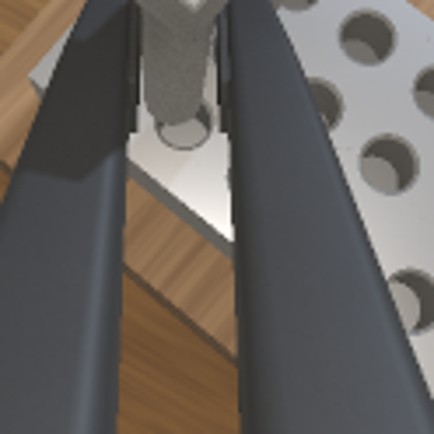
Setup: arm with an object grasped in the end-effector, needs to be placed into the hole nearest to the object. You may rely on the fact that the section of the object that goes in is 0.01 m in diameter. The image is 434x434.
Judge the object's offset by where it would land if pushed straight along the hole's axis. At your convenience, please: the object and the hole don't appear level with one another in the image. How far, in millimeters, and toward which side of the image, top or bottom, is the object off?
Toward the bottom, 1.6 mm
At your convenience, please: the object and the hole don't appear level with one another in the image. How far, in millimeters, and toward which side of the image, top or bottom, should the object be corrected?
Toward the top, 1.6 mm
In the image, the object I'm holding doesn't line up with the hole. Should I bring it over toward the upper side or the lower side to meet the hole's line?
upper
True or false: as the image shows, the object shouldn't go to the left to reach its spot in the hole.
True
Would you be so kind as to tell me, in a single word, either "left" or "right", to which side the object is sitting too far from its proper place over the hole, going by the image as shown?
left
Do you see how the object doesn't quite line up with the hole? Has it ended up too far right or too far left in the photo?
It's ended up too far left.
